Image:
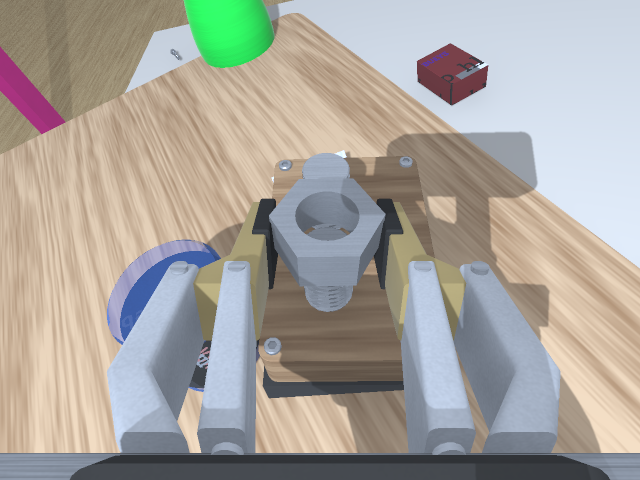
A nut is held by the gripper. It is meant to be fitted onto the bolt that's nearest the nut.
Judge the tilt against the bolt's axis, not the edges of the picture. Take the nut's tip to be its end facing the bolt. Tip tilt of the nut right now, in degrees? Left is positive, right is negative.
+2°
